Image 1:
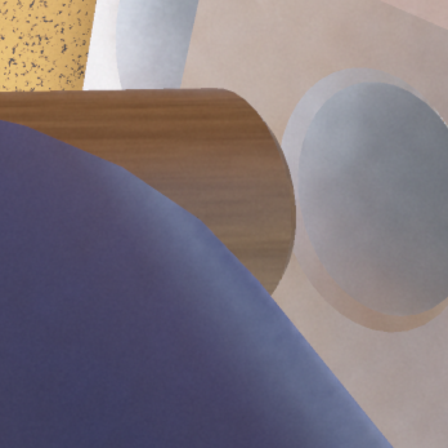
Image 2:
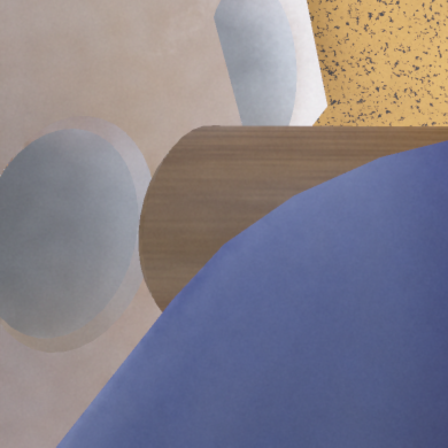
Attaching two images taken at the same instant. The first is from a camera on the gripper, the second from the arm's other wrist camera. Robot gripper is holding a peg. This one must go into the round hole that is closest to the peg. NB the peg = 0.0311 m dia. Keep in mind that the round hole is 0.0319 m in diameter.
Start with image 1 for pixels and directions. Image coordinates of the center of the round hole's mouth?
[359, 196]

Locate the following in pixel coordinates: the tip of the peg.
[232, 198]

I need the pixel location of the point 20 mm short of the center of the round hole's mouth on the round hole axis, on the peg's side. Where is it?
[218, 199]

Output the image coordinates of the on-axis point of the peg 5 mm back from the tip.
[197, 199]

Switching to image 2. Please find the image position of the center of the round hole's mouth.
[82, 231]

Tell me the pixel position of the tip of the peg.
[195, 224]

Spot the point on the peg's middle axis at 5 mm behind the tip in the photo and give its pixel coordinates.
[227, 224]

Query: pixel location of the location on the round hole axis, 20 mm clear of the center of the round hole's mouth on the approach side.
[210, 232]

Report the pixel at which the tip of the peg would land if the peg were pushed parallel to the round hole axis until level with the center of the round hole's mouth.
[86, 223]

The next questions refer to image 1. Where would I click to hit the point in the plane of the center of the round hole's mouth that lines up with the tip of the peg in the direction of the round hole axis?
[353, 196]

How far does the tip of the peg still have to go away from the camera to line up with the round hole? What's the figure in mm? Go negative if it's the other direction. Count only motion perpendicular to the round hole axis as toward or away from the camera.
-1

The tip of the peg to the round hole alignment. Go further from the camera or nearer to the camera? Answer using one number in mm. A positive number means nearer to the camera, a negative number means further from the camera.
+1

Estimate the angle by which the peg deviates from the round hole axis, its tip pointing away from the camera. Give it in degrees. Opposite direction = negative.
0
